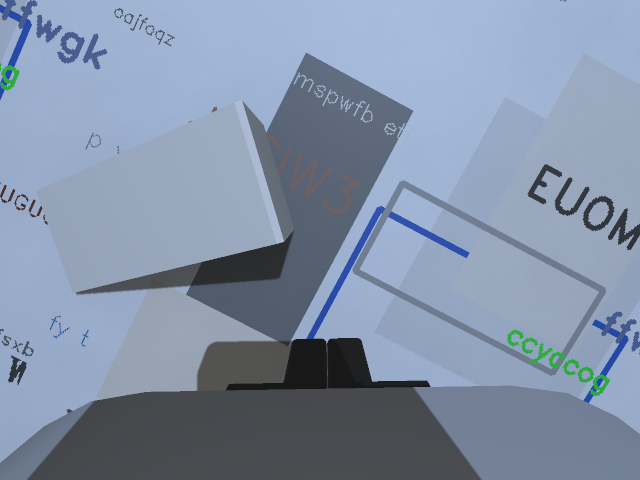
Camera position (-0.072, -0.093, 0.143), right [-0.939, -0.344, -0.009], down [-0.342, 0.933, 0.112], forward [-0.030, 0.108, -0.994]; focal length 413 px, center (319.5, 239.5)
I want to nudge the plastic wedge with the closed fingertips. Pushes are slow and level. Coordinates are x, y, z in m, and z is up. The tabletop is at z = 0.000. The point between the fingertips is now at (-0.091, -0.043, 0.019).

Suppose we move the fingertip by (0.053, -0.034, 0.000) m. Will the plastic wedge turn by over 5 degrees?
Yes.
